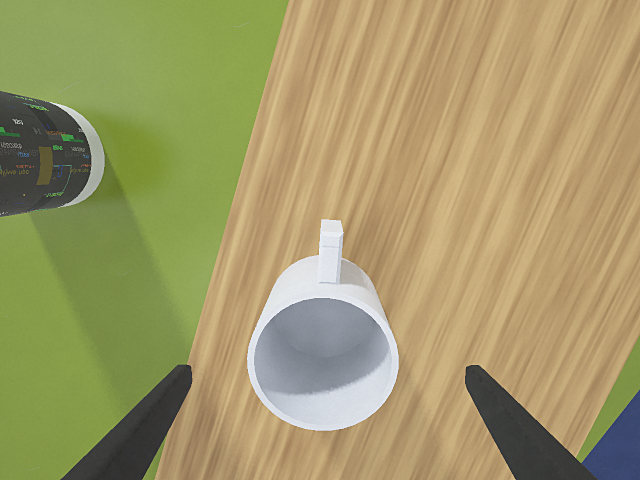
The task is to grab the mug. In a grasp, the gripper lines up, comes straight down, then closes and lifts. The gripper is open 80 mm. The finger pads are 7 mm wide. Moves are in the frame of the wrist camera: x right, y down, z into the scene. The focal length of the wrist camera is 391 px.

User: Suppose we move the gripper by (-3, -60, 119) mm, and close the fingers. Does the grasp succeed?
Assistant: No.

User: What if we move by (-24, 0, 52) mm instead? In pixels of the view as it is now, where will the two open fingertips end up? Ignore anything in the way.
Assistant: (175, 332) and (362, 332)

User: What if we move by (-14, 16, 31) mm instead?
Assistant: (180, 389) and (395, 389)

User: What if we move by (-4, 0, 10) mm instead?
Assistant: (190, 363) and (441, 364)
